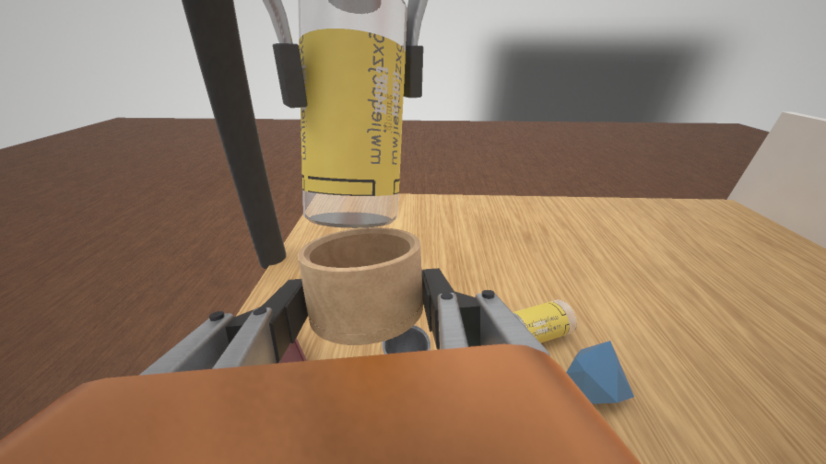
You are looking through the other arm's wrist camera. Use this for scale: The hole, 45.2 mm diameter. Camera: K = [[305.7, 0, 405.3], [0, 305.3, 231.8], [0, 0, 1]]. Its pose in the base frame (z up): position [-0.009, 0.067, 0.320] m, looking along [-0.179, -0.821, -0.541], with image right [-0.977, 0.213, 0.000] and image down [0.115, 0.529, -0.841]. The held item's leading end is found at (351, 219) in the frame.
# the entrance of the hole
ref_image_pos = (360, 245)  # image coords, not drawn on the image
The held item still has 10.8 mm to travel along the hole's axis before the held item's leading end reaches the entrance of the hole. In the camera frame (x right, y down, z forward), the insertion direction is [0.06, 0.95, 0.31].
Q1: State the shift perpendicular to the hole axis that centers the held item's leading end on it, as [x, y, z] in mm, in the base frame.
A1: [-2.4, 6.4, 1.7]
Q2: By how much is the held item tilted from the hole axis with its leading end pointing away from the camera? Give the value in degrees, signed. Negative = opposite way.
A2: -3.5
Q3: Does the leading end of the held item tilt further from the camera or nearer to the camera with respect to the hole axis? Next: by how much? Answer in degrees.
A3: 3.5° nearer
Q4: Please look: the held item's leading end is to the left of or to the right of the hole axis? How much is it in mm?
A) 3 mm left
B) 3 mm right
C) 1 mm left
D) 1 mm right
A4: A
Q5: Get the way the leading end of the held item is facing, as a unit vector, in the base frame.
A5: [0.12, 0.32, -0.94]
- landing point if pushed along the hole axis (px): (354, 241)
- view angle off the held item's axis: 79.0°
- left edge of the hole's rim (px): (308, 250)
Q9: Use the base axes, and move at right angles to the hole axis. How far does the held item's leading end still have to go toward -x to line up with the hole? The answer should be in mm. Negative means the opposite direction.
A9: 2
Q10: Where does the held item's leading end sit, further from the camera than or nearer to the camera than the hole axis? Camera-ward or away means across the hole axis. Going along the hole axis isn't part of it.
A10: further
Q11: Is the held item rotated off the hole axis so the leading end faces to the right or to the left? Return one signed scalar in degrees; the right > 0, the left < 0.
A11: -6.9
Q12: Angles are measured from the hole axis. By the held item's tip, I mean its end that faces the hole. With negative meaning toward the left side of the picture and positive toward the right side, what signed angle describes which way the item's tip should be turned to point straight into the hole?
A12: +6.9°
